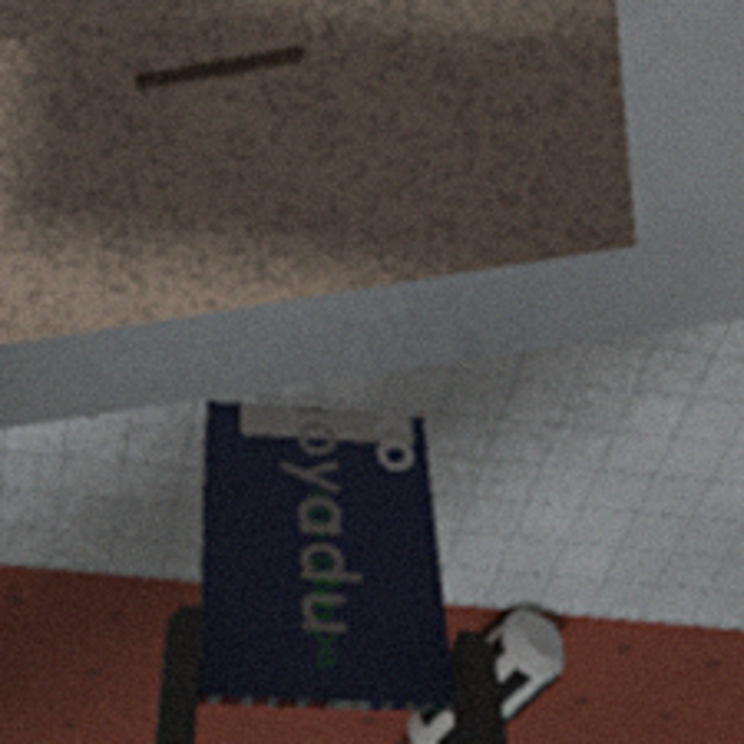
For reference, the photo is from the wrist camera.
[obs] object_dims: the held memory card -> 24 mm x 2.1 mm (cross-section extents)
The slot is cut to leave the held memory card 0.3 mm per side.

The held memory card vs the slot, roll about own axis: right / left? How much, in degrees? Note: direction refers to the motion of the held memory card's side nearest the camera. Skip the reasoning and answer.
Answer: 20° right
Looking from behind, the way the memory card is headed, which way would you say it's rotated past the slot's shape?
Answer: Clockwise.
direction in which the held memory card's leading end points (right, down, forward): [-0.03, -0.66, 0.75]
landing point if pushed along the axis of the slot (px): (304, 84)
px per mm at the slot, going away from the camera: 5.7
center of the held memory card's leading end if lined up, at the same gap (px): (201, 395)
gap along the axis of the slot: 61.0 mm
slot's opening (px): (219, 69)
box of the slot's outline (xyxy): [133, 47, 305, 90]
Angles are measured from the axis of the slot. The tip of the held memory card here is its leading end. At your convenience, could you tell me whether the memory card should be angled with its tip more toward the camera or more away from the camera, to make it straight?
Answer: Away
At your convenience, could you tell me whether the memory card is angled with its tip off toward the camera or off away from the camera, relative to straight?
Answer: Toward
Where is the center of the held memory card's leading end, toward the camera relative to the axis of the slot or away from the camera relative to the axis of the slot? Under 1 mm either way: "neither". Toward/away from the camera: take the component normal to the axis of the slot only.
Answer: away
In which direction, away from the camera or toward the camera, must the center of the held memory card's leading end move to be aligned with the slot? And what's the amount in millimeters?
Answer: 2.5 mm toward
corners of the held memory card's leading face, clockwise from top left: (206, 399), (423, 412), (419, 423), (204, 410)
